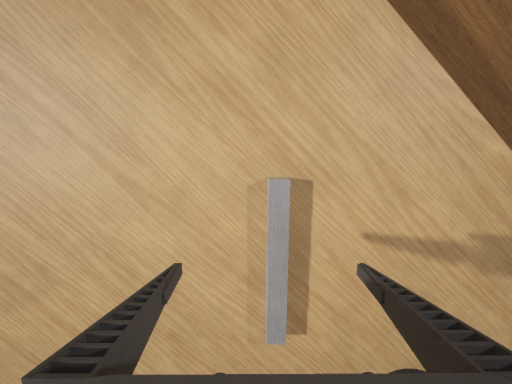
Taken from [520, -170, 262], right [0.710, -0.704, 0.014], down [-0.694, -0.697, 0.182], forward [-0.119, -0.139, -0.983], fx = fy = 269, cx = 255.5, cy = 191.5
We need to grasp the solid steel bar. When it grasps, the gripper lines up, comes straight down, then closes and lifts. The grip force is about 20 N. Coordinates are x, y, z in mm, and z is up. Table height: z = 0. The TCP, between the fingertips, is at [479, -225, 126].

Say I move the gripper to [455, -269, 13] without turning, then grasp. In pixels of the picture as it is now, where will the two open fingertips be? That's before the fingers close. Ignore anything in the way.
[228, 261] and [323, 261]

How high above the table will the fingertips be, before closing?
13 mm

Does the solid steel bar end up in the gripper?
Yes
